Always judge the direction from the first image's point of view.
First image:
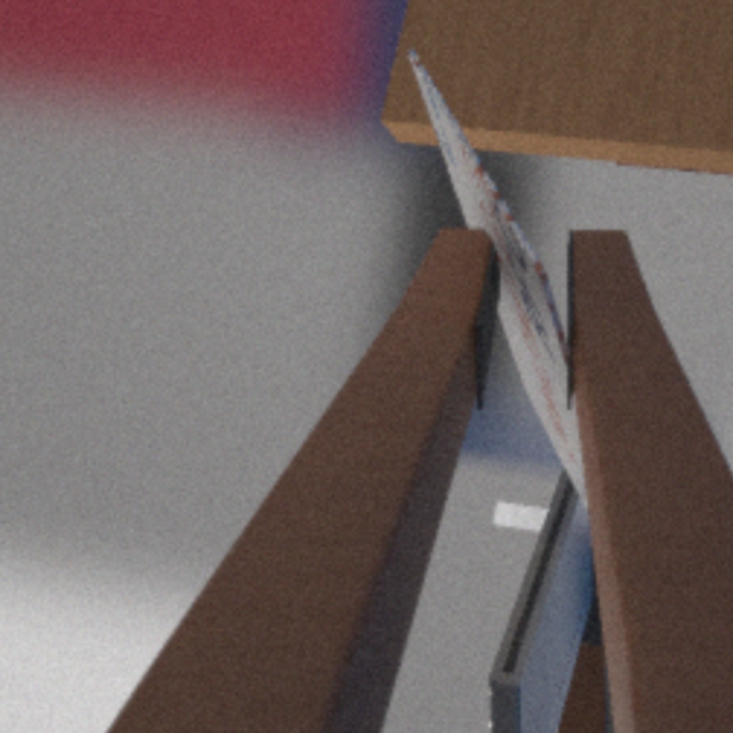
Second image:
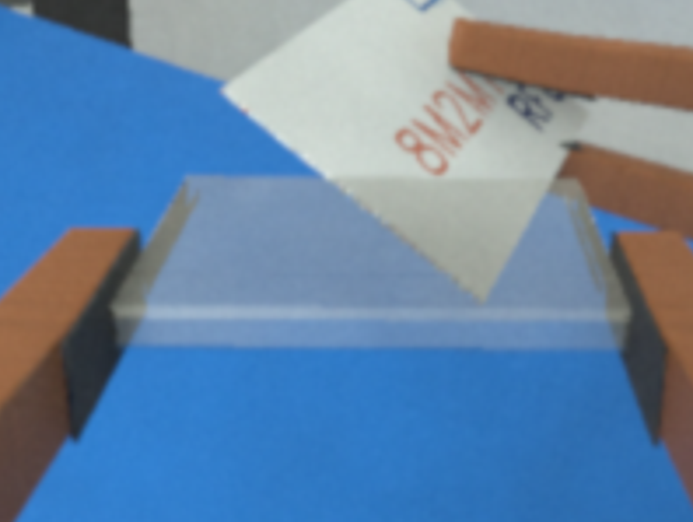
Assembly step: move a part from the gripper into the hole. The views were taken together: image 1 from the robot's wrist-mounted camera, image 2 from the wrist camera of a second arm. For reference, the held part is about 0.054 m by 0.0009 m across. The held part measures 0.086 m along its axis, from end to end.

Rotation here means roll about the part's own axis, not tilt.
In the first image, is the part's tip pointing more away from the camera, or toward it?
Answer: Away

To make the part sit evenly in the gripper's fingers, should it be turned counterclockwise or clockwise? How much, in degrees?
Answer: Clockwise, 24°
